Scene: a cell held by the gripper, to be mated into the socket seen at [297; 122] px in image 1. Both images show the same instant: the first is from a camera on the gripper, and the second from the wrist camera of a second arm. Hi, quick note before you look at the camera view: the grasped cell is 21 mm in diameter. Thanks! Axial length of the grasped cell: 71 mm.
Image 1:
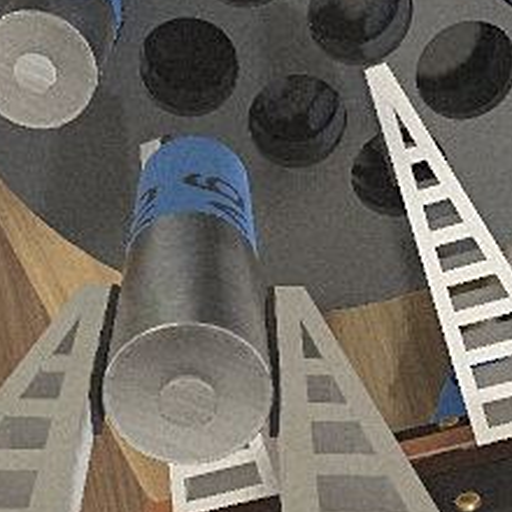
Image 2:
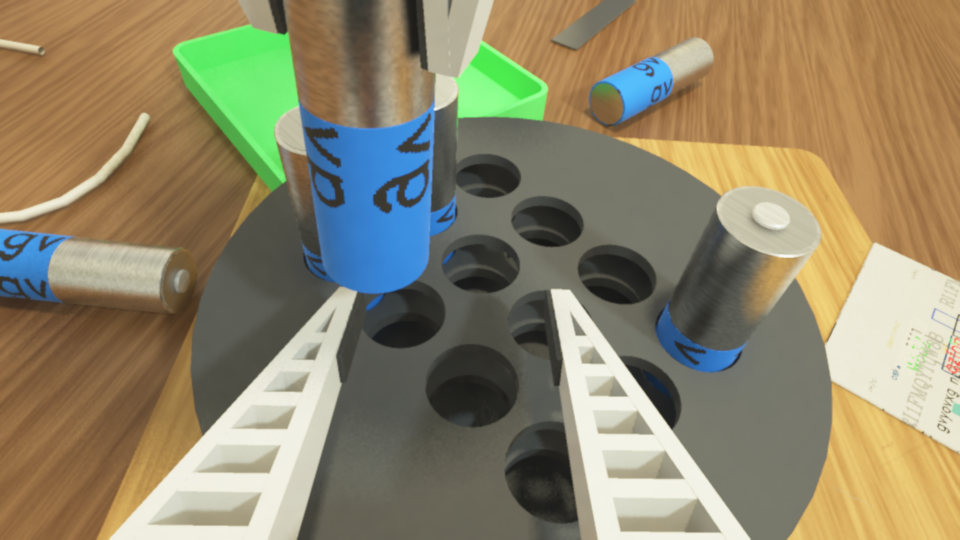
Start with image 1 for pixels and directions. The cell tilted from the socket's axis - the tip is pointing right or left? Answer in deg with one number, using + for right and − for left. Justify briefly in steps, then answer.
Tip at [193, 187]
50 mm back along its center line: [190, 316]
If it were straight, that would be at [184, 334]
The difference has a component of 8.0 px right
At about 6.98 px/mm, that's 8.0 / 6.98 = 1.1 mm
Its back end leans asin(1.1 / 50) = 1° that way, so its tip points left
So: -1
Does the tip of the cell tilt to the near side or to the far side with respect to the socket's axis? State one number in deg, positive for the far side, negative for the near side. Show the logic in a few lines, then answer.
Tip at [193, 187]
50 mm back along its center line: [190, 316]
If it were straight, that would be at [184, 334]
The difference has a component of 16.6 px to the near side
At about 5.86 px/mm, that's 16.6 / 5.86 = 2.8 mm
Its back end leans asin(2.8 / 50) = 3° that way, so its tip points to the far side
So: 3
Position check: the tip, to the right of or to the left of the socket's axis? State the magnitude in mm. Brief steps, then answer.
Tip at [193, 187], socket at [297, 122]
Gap along the axis ≈ 35.4 mm
Pushed straight in, it lands at [198, 122]
Its miss has a component of 98.5 px left
Scale that way ≈ 4.4 px/mm
Offset = 98.5 / 4.4 = 22.4 mm
So: left, 22.4 mm
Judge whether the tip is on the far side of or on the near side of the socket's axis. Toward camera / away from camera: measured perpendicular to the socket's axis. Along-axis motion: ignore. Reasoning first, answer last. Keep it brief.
Image 1: tip at [193, 187], socket at [297, 122]
Image 2: tip at [376, 255], socket at [472, 383]
Let g be the gap along the axis, d the offset away from image 1's camera, and s the offset to the right in image 1
s ≈ -22.4 mm
In image 1 it looks 8.0 mm out along the axis: 0.36 g + 0.92 d + 0.14 s = 8.0
In image 2 it looks 23.4 mm out along the axis: 0.5 g - 0.85 d - 0.19 s = 23.4
Solving: g = 35.3 mm, d = -1.7 mm
So: near side
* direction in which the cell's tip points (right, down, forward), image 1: [-0.03, -0.44, 0.90]
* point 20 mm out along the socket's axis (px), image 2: [476, 336]
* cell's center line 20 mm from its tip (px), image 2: [371, 174]
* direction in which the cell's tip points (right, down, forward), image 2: [-0.09, 0.69, 0.72]
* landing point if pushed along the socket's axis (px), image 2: [387, 351]
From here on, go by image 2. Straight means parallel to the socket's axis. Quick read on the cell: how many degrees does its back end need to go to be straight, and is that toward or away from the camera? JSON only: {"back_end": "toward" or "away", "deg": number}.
{"back_end": "toward", "deg": 3}
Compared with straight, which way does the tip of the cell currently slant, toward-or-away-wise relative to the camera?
Toward the camera
